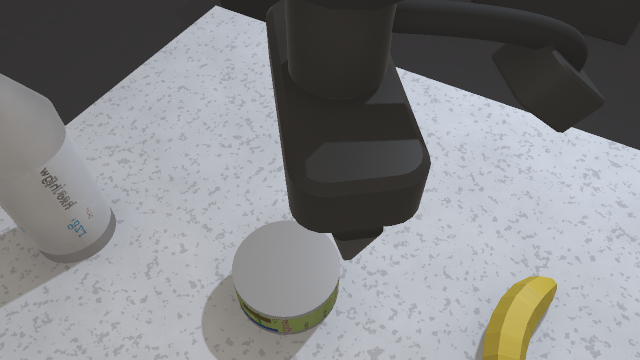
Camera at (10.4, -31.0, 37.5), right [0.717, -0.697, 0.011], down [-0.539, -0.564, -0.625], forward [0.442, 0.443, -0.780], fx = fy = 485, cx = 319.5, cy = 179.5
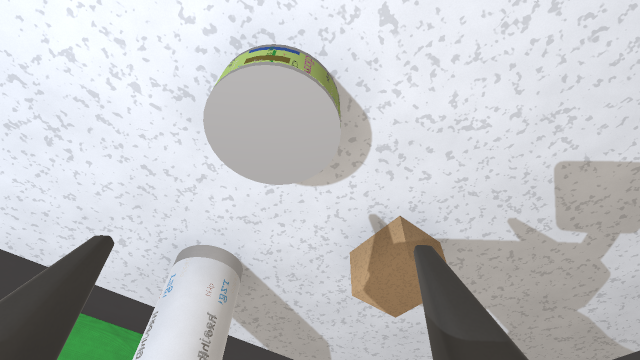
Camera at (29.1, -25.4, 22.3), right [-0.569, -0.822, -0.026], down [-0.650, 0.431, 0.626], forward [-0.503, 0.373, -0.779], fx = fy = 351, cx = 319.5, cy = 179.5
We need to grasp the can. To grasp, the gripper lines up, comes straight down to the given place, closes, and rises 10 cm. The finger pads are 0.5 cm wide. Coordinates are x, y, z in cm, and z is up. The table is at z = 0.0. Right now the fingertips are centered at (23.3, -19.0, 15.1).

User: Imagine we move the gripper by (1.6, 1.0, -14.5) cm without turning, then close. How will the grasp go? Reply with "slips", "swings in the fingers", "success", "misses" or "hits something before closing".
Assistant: slips

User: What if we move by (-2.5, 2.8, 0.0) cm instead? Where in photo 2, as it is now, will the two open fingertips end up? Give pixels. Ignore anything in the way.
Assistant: (125, 305) and (373, 313)

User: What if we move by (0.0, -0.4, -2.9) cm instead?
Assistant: (158, 175) and (410, 182)
